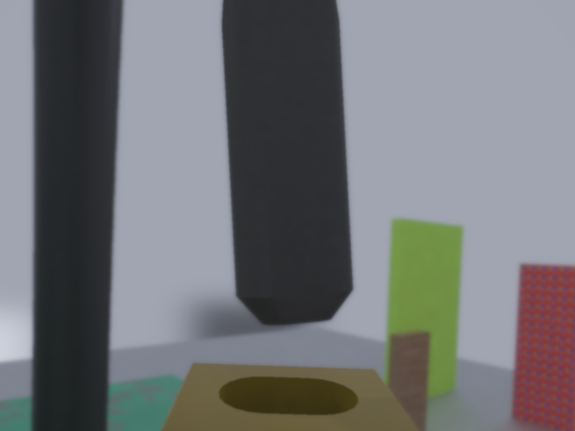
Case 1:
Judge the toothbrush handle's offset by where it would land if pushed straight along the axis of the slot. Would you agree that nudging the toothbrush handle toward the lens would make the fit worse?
No

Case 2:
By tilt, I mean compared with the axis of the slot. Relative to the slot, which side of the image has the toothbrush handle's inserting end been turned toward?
Right

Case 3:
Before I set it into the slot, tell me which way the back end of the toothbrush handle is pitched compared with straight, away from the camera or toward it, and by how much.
Away from the camera by 6°

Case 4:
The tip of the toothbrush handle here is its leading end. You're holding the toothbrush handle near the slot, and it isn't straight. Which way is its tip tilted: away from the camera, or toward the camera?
toward

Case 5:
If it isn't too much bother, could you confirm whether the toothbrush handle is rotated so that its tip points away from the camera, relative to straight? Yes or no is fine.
No

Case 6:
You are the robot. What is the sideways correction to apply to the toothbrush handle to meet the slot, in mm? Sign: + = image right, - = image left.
-0.7 mm

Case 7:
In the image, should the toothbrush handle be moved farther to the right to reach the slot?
No
